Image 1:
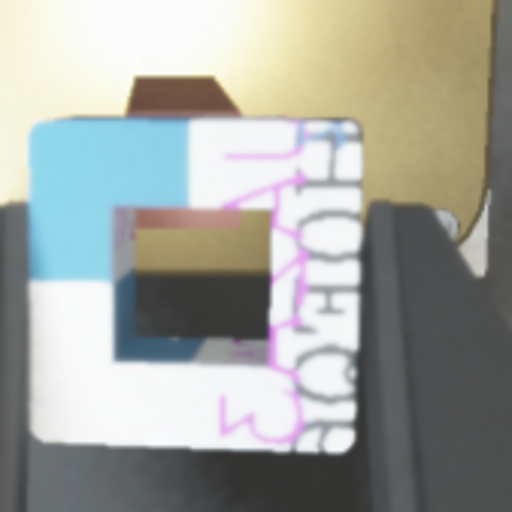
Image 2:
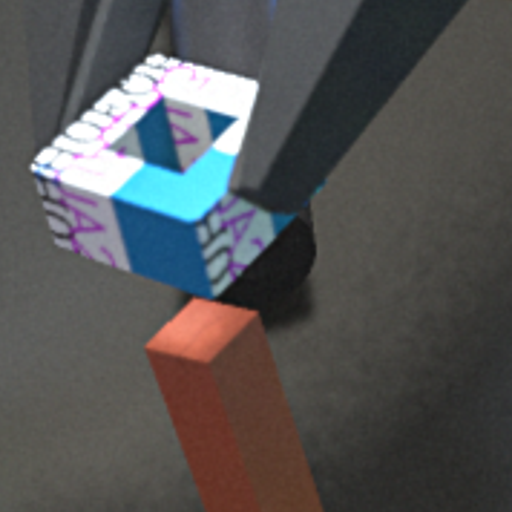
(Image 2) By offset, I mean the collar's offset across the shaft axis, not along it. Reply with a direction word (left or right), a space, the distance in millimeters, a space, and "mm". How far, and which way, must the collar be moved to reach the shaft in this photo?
left 3 mm
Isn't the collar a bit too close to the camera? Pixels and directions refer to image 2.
No
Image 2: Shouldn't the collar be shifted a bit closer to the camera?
Yes
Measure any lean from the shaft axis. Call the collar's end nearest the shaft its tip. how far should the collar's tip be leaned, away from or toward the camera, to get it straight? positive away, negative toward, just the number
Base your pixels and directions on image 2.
-8°
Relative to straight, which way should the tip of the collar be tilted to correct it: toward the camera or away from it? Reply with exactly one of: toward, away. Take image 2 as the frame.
toward
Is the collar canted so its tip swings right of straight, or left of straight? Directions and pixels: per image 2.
Left
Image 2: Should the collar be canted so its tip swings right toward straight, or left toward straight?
Right
